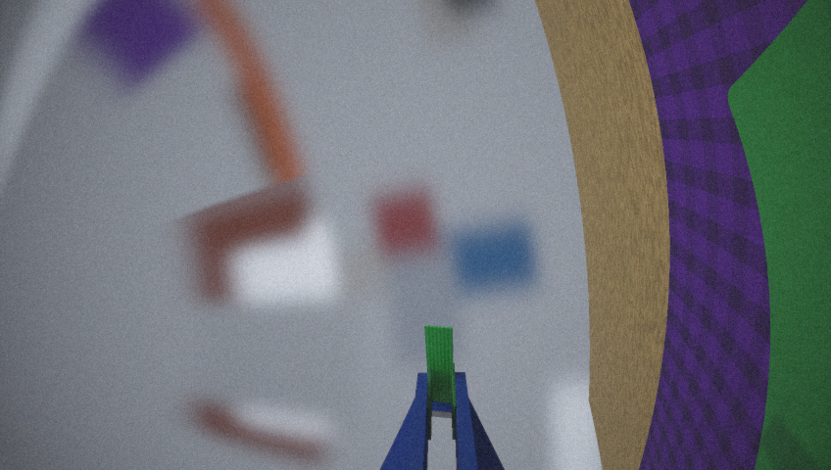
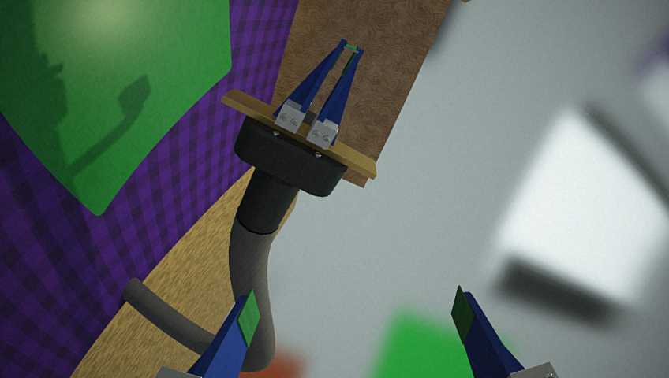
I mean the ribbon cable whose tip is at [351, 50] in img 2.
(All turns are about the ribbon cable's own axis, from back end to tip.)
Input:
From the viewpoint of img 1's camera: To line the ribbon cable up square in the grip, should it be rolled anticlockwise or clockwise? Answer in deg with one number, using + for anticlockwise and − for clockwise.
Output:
10
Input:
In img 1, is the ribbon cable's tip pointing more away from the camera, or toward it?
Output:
Away
